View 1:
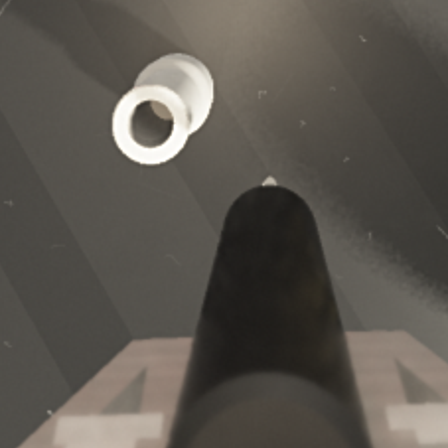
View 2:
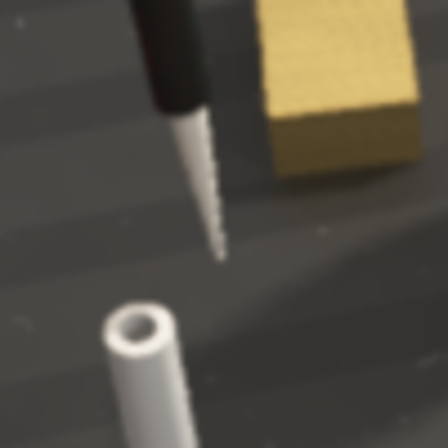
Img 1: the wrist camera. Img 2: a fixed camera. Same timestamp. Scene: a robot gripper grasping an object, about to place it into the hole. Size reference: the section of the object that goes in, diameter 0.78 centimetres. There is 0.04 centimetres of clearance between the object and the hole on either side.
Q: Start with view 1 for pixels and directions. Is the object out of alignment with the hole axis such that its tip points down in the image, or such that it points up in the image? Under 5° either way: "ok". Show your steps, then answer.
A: Tip at [270, 181]
50 mm back along its center line: [270, 235]
If it were straight, that would be at [281, 247]
The difference has a component of 12.2 px up in the image
At about 8.13 px/mm, that's 12.2 / 8.13 = 1.5 mm
Its rear end leans asin(1.5 / 50) = 2° that way, so its tip points down in the image
Answer: ok
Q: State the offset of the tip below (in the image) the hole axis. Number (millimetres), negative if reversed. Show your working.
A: Tip at [270, 181], hole at [150, 124]
Gap along the axis ≈ 2.5 mm
Pushed straight in, it lands at [269, 179]
Its miss has a component of 54.8 px down in the image
Scale that way ≈ 5.67 px/mm
Offset = 54.8 / 5.67 = 9.7 mm
Answer: 9.7
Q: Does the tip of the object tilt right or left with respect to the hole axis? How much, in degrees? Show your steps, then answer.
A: Tip at [270, 181]
50 mm back along its center line: [270, 235]
If it were straight, that would be at [281, 247]
The difference has a component of 11.4 px left
At about 7.77 px/mm, that's 11.4 / 7.77 = 1.5 mm
Its rear end leans asin(1.5 / 50) = 2° that way, so its tip points right
Answer: Right, 2°
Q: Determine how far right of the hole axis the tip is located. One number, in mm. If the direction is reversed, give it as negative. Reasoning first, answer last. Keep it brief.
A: Tip at [270, 181], hole at [150, 124]
Gap along the axis ≈ 2.5 mm
Pushed straight in, it lands at [269, 179]
Its miss has a component of 119.3 px right
Scale that way ≈ 5.49 px/mm
Offset = 119.3 / 5.49 = 21.7 mm
Answer: 21.7
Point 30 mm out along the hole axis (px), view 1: [132, 146]
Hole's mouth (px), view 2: [138, 328]
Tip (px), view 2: [220, 256]
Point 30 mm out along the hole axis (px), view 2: [118, 232]
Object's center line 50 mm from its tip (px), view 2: [182, 93]
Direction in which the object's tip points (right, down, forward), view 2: [0.04, 0.70, 0.71]
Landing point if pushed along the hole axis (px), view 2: [221, 264]
